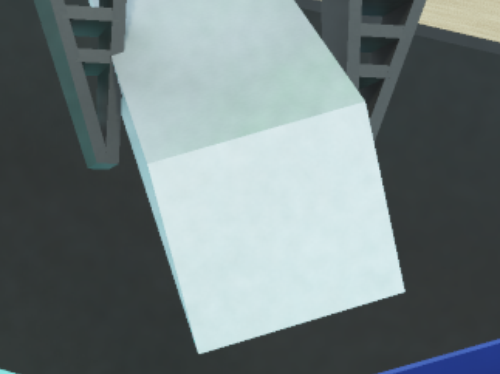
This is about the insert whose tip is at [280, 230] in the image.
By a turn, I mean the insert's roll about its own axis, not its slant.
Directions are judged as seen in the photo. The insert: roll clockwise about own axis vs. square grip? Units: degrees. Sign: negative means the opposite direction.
-20
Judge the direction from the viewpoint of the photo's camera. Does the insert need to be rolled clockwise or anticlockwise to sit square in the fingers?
Clockwise
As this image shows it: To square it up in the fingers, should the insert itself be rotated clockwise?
Yes
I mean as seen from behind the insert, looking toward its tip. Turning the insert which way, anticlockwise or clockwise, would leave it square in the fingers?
Anticlockwise
